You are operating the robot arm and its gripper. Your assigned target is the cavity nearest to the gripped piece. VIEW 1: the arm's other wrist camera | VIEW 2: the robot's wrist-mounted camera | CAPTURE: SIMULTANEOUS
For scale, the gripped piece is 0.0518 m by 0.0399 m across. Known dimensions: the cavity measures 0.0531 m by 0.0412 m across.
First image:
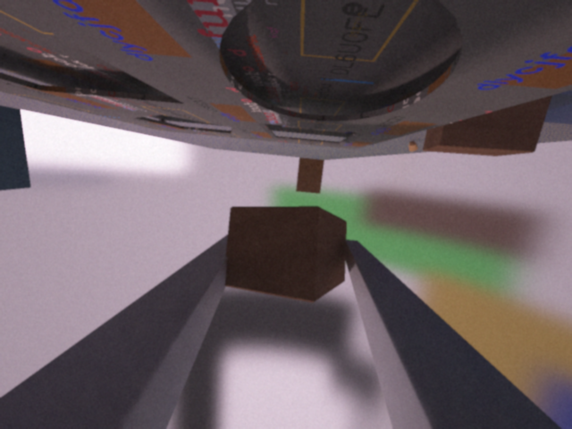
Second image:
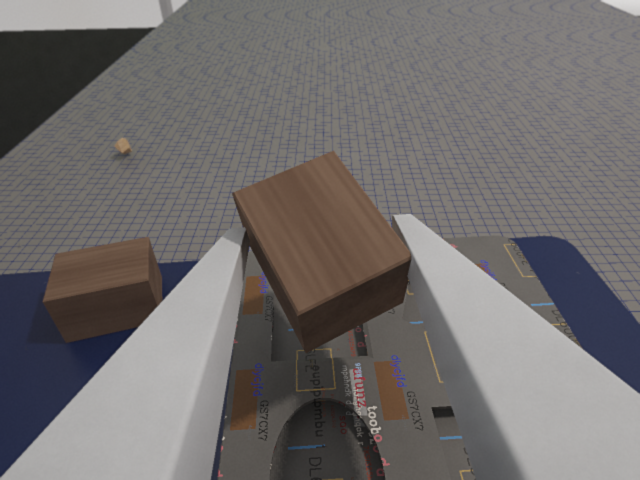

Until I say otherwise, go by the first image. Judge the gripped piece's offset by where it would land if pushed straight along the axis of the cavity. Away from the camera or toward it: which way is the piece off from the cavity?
toward
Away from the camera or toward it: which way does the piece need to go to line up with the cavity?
away
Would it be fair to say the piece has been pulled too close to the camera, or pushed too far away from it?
pulled
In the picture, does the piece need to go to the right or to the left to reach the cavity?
It needs to go to the right.
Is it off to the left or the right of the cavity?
left
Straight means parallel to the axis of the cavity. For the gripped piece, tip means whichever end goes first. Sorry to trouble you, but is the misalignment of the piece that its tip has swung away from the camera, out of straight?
Yes
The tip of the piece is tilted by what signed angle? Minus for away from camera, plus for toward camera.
-19°
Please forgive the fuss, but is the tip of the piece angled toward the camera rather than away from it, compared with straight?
No
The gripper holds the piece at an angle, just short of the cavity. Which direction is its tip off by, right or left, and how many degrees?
Left, 3 degrees
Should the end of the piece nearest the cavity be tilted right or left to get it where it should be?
right
